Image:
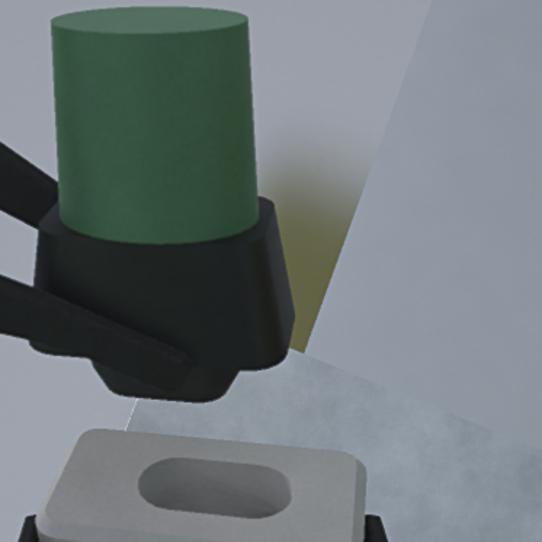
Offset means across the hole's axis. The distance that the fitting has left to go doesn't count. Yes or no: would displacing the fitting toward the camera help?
Yes

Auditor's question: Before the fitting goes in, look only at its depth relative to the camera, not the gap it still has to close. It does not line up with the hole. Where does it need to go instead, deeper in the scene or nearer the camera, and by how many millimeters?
Nearer the camera, 10.0 mm

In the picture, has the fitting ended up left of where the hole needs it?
Yes

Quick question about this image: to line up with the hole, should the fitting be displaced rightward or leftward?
It should be displaced rightward.

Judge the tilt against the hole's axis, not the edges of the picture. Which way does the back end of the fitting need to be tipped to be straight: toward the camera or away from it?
The back end needs to be tipped toward the camera.
